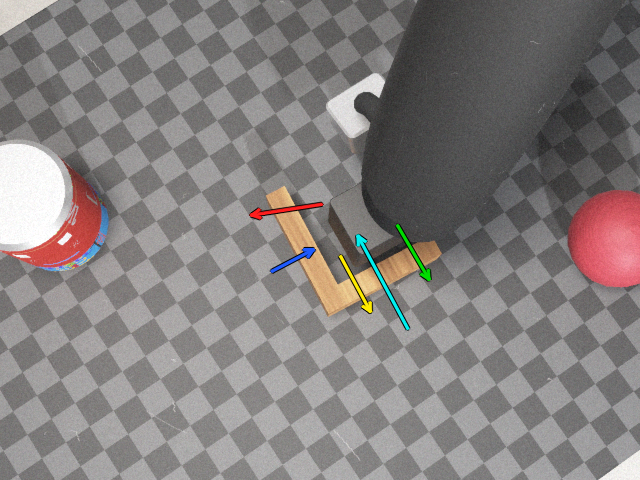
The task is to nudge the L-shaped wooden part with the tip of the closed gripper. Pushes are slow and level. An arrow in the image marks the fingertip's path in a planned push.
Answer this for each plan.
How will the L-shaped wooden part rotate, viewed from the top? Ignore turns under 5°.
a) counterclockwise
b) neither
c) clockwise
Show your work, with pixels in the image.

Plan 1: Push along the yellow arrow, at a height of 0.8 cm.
Center of mass: (342, 260)
Path: (340, 256) to (370, 311)
Looking along the push, its line passes 0.1 cm left of the center of mass.
That leaves almost no lever to turn it.
Answer: b
